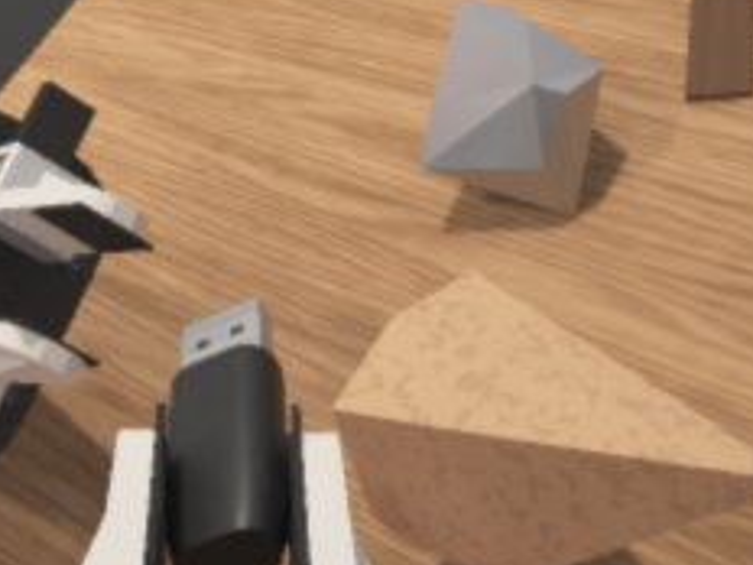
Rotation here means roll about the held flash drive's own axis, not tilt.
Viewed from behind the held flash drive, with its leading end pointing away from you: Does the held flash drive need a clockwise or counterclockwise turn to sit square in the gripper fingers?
Clockwise
